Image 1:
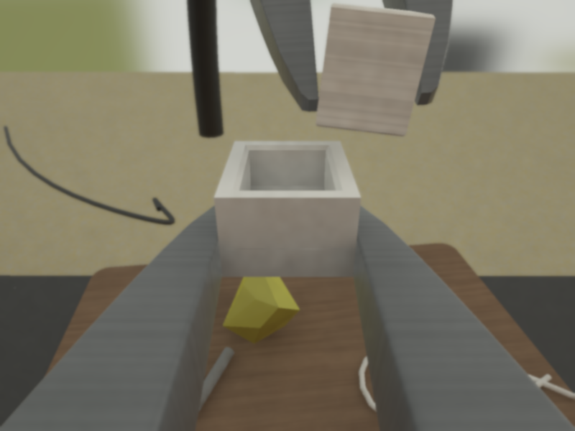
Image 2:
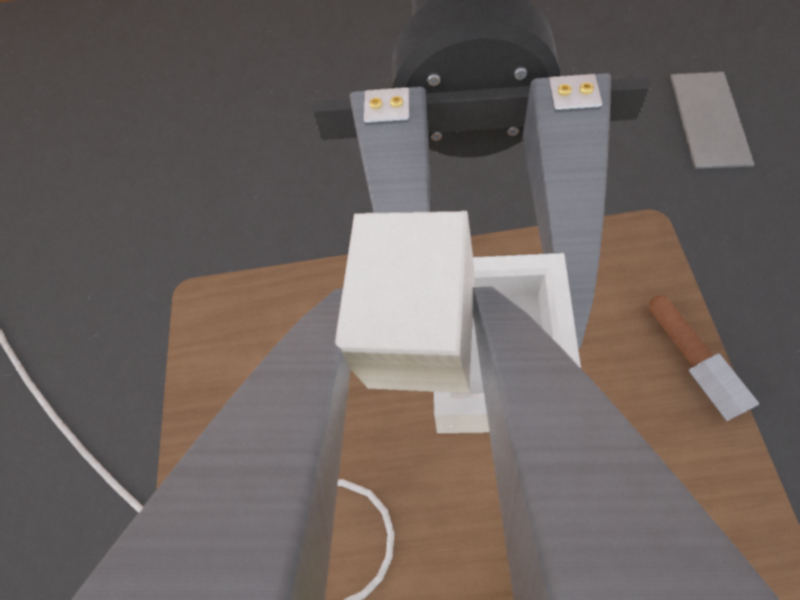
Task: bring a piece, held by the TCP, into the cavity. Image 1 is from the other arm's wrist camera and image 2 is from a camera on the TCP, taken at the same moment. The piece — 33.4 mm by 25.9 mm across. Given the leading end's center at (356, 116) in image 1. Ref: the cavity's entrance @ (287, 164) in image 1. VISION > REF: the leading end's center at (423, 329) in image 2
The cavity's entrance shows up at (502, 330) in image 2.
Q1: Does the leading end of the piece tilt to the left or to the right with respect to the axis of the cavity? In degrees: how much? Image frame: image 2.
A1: right, 5 degrees
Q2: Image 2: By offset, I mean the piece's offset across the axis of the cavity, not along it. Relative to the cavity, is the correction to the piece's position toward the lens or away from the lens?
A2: Away from the lens
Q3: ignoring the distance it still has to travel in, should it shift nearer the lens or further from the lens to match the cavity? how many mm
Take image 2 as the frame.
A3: further from the lens, 6.9 mm
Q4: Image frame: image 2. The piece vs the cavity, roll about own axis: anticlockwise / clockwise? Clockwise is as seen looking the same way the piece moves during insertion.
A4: clockwise
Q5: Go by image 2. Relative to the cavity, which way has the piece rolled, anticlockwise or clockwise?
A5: clockwise
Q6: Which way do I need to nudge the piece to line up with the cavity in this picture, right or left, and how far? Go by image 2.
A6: Right, 21.8 mm
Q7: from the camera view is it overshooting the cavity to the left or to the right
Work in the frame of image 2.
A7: to the left
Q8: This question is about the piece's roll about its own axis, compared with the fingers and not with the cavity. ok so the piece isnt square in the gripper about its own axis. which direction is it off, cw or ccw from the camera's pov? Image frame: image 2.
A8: cw
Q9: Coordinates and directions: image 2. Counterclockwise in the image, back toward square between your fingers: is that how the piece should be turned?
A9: Yes
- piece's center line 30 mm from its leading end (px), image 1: (375, 12)
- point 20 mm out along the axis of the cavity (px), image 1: (287, 103)
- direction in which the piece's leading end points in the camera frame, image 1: [-0.09, 0.86, 0.50]
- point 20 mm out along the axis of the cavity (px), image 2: (509, 302)
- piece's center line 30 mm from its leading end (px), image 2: (403, 280)
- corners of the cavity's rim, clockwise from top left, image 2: (450, 276), (545, 272), (561, 390), (455, 393)
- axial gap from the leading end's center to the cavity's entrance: 14.8 mm
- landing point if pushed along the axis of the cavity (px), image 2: (425, 347)
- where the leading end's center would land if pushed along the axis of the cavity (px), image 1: (352, 159)
